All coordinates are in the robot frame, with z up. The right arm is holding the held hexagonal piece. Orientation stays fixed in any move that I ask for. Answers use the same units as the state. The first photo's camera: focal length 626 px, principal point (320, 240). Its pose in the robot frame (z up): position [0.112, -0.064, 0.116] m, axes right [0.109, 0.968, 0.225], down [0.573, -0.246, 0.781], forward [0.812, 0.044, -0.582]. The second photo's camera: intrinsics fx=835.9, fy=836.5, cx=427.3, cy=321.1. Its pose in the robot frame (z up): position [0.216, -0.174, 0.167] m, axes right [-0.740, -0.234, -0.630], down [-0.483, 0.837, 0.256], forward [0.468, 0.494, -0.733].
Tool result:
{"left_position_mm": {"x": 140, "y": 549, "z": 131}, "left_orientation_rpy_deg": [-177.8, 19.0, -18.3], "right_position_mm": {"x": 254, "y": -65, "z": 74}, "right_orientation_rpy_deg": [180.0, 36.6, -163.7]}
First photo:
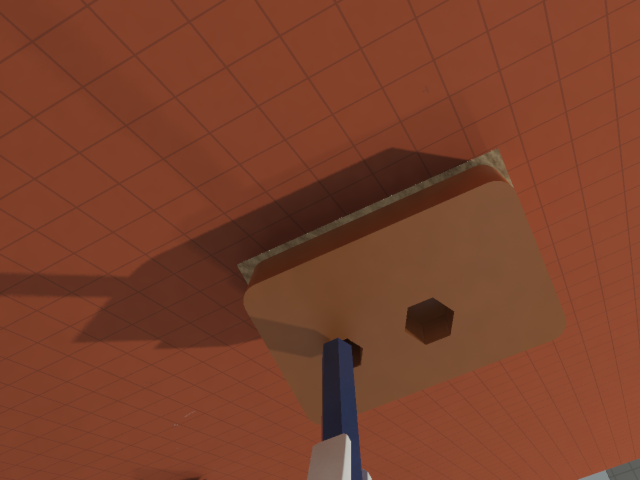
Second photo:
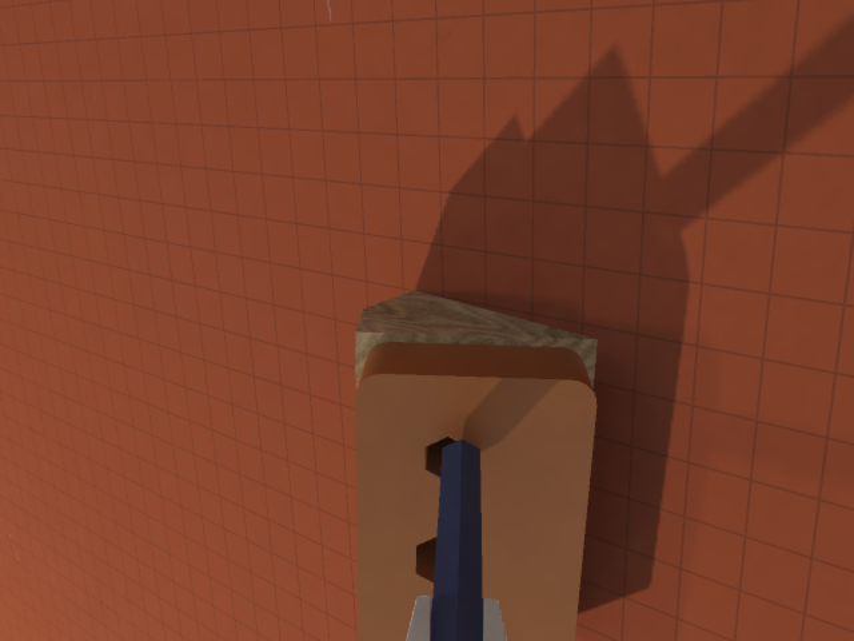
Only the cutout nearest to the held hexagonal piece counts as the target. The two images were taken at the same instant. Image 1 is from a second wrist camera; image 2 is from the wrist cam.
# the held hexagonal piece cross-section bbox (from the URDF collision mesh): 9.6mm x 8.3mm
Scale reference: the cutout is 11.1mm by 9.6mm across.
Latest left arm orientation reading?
[-177.8, 19.0, -18.3]

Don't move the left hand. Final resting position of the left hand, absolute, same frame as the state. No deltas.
{"x": 140, "y": 549, "z": 131}
